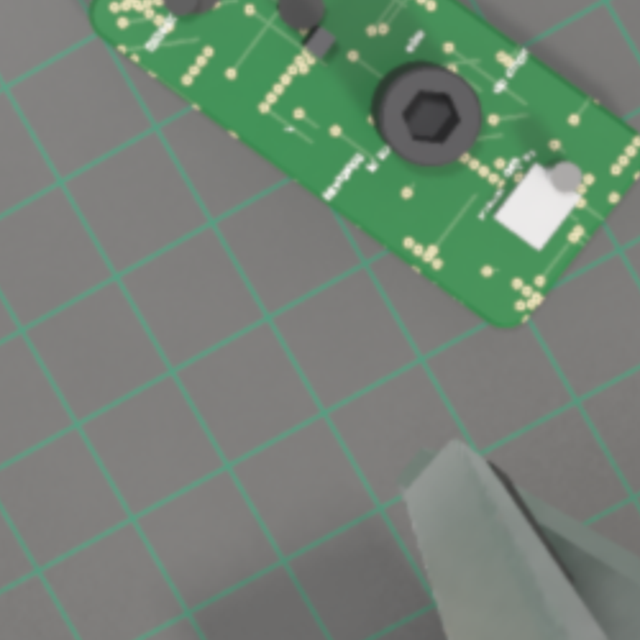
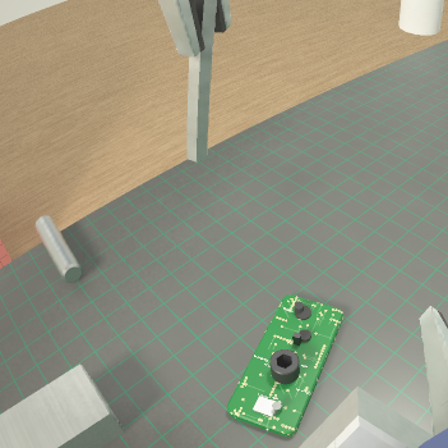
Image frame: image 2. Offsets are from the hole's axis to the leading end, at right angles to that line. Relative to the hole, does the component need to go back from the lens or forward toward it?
Forward toward the lens, 11.4 mm.
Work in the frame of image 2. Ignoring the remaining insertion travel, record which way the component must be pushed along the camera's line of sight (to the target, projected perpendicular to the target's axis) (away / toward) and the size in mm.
Toward, 11.4 mm
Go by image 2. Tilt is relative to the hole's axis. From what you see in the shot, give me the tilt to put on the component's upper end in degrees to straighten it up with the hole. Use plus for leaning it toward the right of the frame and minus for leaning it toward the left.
-9°
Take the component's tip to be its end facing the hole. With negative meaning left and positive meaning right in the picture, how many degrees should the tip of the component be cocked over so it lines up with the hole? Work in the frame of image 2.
9°
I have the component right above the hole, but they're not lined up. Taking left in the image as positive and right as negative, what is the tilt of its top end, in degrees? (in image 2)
-9°
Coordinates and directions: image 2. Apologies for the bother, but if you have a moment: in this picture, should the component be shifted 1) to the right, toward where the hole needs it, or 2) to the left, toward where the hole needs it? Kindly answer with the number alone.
1
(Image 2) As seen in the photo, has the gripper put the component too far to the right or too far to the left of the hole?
It has put it too far to the left.
